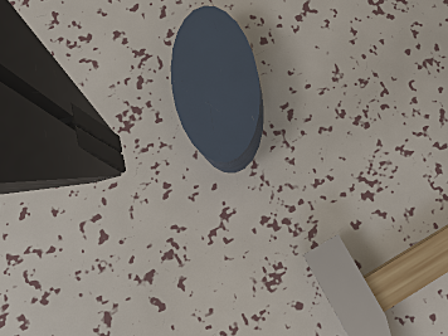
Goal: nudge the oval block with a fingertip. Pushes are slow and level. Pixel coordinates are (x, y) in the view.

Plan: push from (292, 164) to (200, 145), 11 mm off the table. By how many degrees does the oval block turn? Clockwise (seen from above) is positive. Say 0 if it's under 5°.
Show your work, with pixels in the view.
In the view, it goes mostly left.
The center of mass is at (219, 91).
The push's line passes below the center of mass.
Pushing left, below the center of mass, turns it clockwise.
Answer: 39
